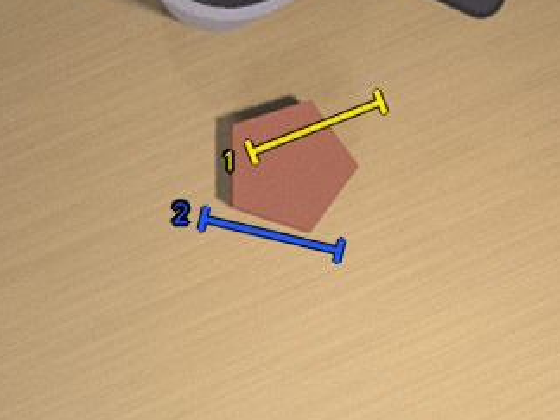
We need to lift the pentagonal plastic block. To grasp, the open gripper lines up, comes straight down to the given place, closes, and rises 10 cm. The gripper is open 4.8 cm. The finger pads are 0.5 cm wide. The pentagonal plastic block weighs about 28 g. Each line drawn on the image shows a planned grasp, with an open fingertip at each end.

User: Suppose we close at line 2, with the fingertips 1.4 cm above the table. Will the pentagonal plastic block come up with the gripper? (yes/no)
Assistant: no
